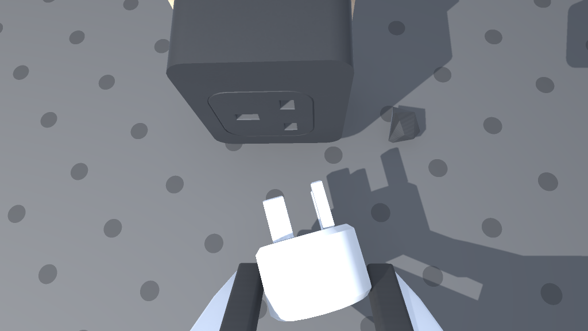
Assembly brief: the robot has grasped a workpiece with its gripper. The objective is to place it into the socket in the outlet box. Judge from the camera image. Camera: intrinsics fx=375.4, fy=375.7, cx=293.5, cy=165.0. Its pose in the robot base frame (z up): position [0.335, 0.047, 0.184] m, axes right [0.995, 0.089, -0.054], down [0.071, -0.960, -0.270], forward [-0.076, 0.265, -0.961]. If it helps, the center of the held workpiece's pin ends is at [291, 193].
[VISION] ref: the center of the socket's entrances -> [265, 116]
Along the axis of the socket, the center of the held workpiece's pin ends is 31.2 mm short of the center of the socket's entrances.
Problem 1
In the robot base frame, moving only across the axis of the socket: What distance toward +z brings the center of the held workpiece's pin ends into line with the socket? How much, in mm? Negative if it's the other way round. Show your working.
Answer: Move to the right ≈ -11.1 mm, along [0.99, 0.08, -0.10]
Move further from the camera ≈ -1.0 mm, along [-0.10, -0.01, -0.99]
z: -11.1 × -0.1 + -1.0 × -0.99 = 2.1 mm
Final answer: 2.1
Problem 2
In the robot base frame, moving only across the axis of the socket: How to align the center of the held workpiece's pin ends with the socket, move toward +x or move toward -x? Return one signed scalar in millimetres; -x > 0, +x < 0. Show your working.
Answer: Move to the right ≈ -11.1 mm, along [0.99, 0.08, -0.10]
Move further from the camera ≈ -1.0 mm, along [-0.10, -0.01, -0.99]
x: -11.1 × 0.99 + -1.0 × -0.1 = -10.9 mm
Final answer: 10.9
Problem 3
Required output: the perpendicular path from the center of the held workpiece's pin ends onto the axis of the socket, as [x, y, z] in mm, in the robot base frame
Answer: [-10.9, -0.9, 2.1]
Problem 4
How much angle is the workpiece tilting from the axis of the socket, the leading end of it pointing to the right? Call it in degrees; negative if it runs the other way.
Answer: -16
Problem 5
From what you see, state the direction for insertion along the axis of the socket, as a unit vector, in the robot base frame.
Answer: [-0.08, 1.00, 0.00]
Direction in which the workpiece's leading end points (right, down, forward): [-0.26, -0.94, 0.20]
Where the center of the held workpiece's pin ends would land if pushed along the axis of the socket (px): [292, 118]
